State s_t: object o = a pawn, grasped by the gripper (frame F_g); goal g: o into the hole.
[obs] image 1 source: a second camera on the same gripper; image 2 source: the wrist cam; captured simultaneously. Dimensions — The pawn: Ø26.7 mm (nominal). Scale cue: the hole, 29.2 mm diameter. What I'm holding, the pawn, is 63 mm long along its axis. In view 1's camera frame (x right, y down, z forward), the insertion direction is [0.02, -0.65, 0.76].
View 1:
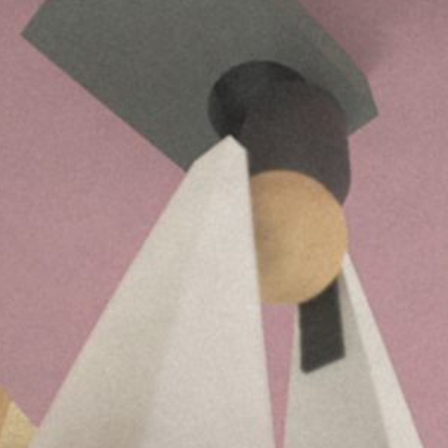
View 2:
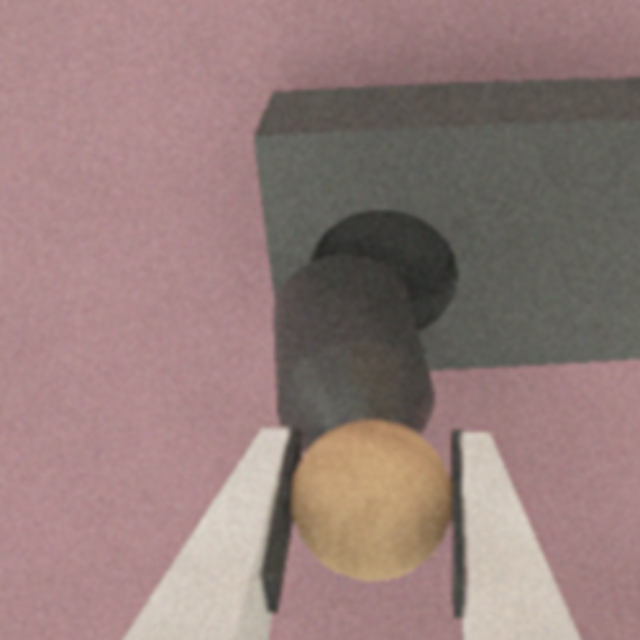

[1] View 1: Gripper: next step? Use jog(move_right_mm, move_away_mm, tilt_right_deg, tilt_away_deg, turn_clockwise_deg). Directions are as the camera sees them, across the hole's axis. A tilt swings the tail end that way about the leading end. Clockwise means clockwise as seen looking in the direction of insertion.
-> jog(-9.3, -2.6, 5, 7, 0)
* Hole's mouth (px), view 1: (261, 110)
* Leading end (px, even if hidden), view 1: (296, 127)
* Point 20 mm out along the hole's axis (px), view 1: (258, 149)
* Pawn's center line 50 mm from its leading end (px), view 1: (280, 234)
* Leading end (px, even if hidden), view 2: (341, 313)
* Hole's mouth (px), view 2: (382, 277)
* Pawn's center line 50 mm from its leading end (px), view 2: (371, 495)
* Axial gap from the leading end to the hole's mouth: 4.7 mm
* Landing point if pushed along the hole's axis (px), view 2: (343, 300)
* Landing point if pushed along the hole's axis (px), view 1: (296, 119)
